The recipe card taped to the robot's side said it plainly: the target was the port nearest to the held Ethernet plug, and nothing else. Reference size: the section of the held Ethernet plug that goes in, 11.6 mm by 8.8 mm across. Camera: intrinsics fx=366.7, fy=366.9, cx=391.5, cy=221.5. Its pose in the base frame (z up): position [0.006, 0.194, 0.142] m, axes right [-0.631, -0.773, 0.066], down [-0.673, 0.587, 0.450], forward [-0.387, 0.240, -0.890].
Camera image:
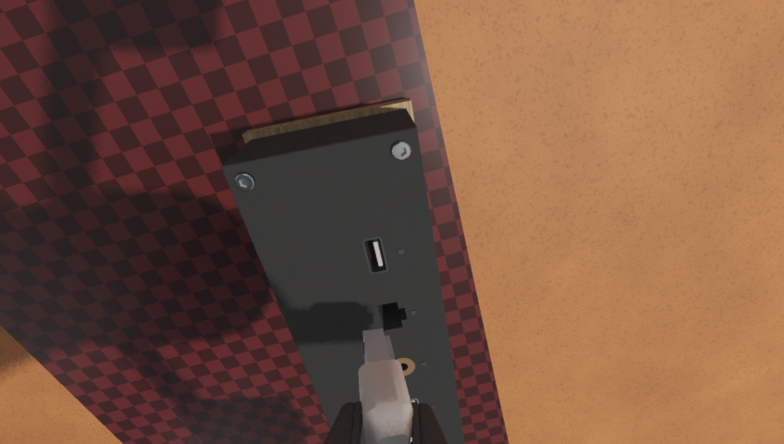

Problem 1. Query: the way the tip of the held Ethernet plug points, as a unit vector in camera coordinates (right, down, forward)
[-0.18, -0.42, 0.89]
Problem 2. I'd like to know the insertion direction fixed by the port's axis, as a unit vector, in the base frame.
[0.00, 0.00, -1.00]
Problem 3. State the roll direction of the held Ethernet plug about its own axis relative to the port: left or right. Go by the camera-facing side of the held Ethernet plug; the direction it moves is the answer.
right
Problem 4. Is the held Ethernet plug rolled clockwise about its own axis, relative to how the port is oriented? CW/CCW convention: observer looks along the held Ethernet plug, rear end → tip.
yes
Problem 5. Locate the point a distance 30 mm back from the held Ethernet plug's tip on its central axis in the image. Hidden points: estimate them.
(388, 424)
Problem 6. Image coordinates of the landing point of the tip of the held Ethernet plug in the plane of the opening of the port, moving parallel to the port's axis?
(372, 318)
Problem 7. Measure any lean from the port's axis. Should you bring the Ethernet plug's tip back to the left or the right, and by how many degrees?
The right, 6.7°
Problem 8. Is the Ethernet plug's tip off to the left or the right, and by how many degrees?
The left, 6.7°
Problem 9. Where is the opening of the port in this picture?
(390, 316)
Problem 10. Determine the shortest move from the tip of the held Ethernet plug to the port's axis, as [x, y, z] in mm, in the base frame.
[-3.9, -5.3, 0.0]
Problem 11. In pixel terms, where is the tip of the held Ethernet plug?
(373, 342)
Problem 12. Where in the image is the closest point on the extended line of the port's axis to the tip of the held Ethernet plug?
(392, 340)
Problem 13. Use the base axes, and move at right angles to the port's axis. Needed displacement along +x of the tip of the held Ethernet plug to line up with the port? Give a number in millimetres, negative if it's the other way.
-3.9
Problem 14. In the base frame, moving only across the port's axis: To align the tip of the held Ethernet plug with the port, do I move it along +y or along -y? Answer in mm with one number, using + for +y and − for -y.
-5.3
